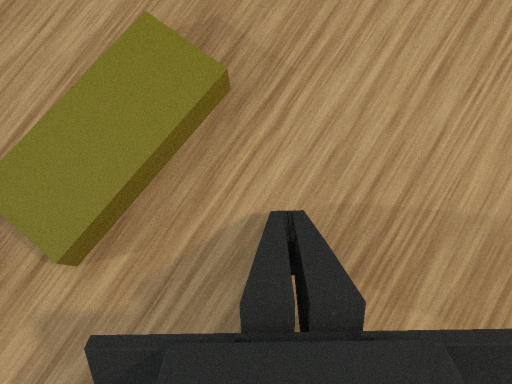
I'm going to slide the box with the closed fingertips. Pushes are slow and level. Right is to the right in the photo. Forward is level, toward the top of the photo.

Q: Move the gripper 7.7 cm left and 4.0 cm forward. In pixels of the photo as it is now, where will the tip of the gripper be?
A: [124, 144]

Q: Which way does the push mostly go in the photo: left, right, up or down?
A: left

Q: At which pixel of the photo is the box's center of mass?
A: [111, 135]

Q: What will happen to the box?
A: It slides along with almost no turn.

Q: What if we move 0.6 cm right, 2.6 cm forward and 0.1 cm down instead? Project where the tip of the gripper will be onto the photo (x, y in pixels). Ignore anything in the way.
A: [298, 173]

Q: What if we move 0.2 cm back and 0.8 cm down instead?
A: [286, 234]
